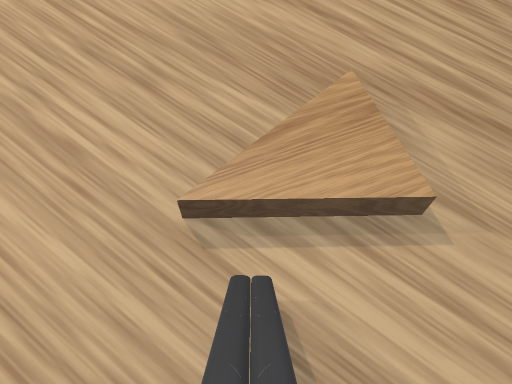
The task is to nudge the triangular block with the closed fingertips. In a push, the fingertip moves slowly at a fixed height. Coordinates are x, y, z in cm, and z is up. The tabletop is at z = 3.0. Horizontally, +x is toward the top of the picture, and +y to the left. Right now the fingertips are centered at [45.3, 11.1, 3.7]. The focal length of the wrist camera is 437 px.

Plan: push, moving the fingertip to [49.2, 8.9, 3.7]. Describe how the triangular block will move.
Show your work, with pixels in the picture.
The push goes from [250, 287] to [314, 182].
In the picture, it goes mostly up.
The center of mass is at [321, 161].
The push's line passes through the center of mass.
Pushing up, through the center of mass, slides it with almost no turn.
Answer: It slides along with almost no turn.

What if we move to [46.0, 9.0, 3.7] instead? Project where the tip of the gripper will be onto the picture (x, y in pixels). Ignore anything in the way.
[316, 267]

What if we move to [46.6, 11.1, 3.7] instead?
[251, 249]
